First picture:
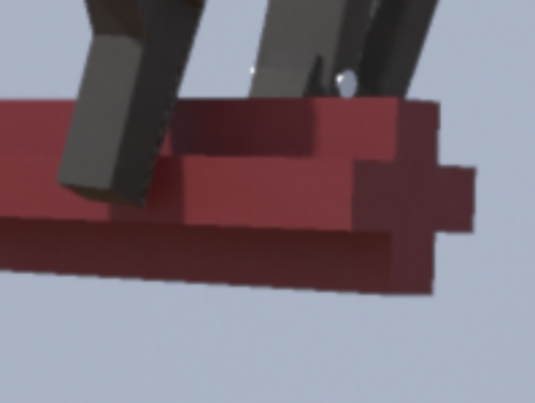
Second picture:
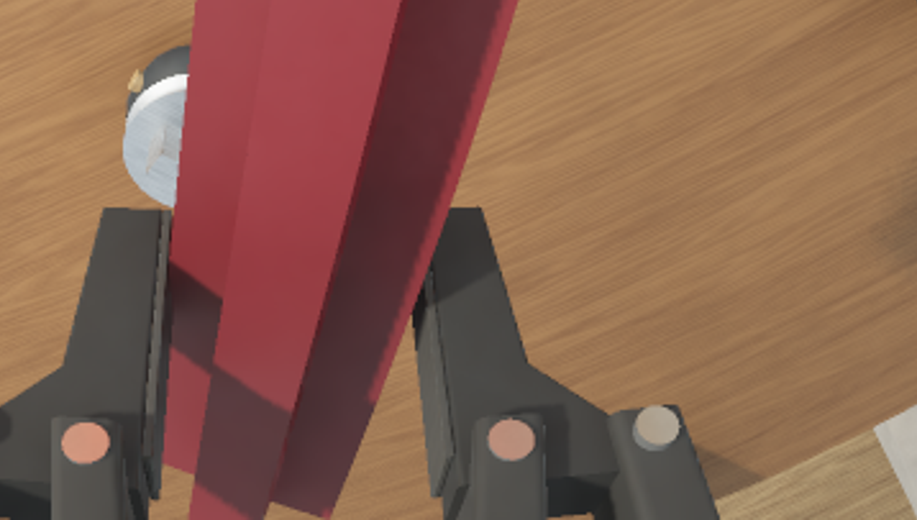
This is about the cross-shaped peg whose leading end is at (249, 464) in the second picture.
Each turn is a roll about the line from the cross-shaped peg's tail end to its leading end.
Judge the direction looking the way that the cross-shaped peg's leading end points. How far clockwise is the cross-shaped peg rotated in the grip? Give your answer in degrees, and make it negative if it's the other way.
18.0
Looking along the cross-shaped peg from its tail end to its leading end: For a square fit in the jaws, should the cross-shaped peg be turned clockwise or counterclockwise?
Counterclockwise
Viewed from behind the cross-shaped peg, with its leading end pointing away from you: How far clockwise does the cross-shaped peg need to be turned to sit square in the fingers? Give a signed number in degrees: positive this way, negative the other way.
-18.0
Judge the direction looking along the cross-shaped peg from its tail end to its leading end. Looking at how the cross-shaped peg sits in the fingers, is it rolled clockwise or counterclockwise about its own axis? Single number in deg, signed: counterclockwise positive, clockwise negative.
-18.0
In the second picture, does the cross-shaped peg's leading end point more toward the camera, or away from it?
Away
